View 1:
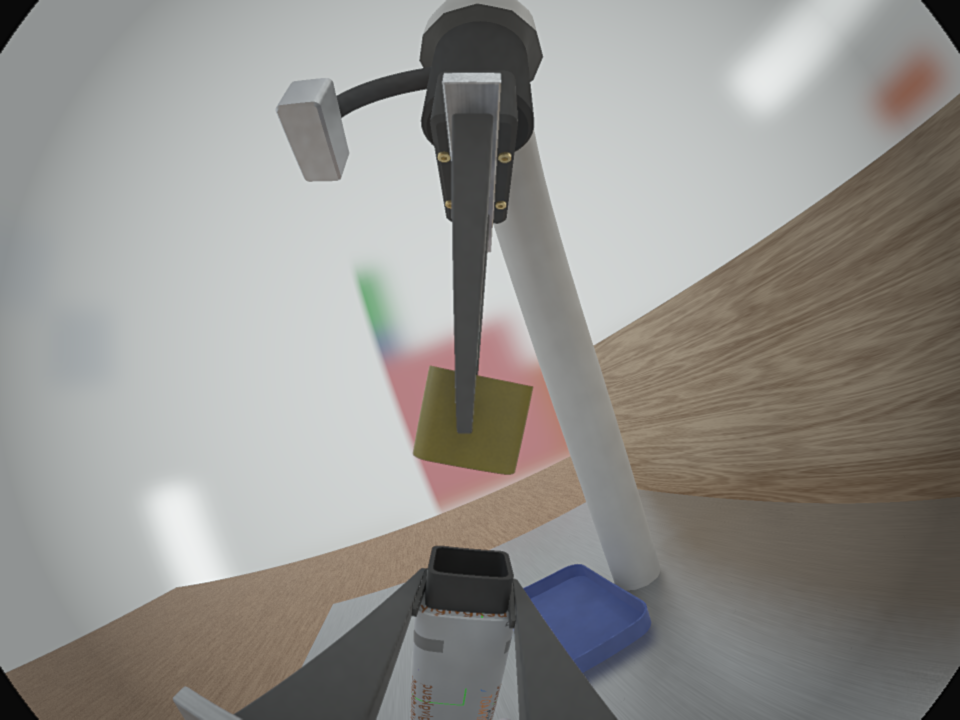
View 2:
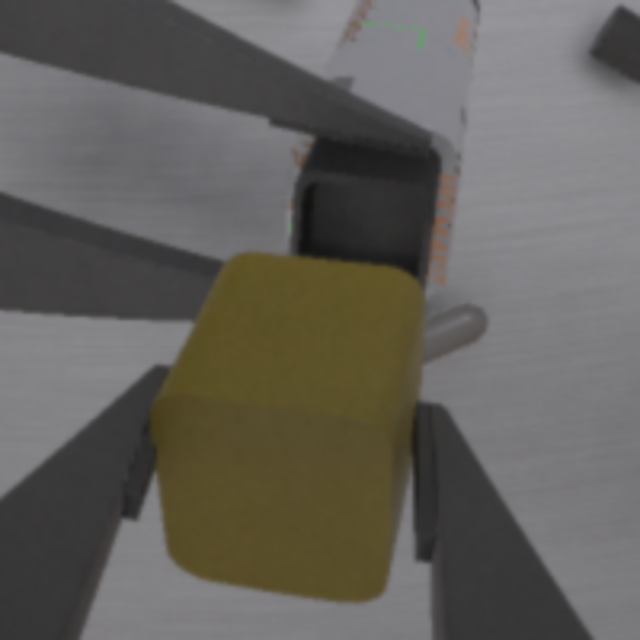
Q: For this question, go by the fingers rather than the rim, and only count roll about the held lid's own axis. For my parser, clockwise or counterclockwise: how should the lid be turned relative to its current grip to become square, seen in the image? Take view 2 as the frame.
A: clockwise
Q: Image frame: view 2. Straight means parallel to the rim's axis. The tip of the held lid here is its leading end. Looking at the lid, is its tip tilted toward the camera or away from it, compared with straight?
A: toward
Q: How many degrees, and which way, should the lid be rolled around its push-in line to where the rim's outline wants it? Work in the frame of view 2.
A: 4° clockwise.
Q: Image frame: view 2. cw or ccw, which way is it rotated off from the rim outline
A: ccw
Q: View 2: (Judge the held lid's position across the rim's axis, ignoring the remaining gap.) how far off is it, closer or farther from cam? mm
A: closer, 7.0 mm
